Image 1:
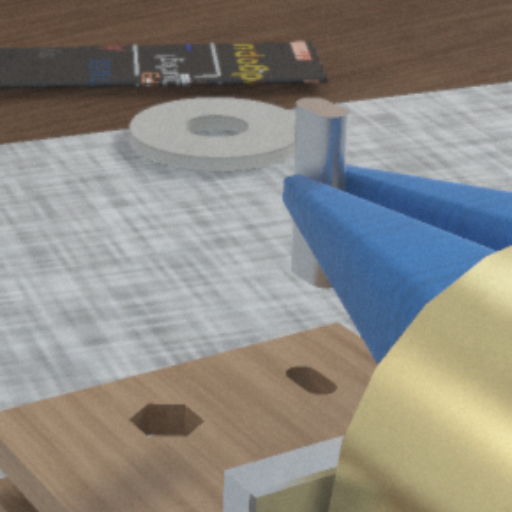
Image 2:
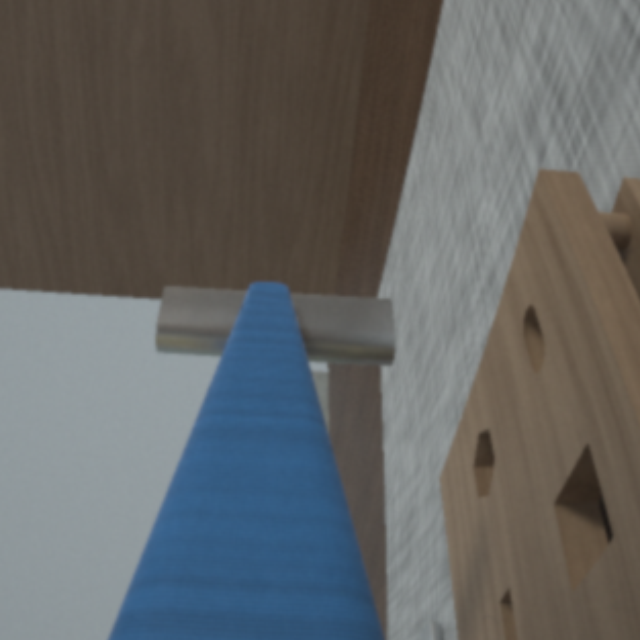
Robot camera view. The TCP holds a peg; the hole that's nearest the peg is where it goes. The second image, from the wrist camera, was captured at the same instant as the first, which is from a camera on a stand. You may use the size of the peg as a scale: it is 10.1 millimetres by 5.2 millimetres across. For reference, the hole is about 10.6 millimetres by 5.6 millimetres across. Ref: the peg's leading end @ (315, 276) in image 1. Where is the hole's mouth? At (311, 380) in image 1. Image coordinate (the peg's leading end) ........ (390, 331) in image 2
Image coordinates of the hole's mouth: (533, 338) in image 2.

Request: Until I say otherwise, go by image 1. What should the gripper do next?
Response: It's lined up and straight, so guide it straight in.

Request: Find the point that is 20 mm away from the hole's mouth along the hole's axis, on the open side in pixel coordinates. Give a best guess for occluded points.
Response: (315, 273)

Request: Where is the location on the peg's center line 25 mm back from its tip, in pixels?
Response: (320, 134)

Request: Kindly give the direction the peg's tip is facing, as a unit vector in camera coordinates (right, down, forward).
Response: [0.05, 0.93, 0.37]

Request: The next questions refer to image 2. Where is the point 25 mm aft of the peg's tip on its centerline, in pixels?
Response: (196, 320)

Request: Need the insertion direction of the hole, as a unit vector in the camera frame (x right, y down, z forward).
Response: [1.00, 0.06, 0.01]

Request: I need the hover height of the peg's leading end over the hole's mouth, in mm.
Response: 19.5 mm

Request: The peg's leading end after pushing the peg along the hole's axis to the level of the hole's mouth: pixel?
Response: (533, 338)

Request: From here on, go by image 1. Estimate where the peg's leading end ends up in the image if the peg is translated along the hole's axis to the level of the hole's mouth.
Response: (311, 380)
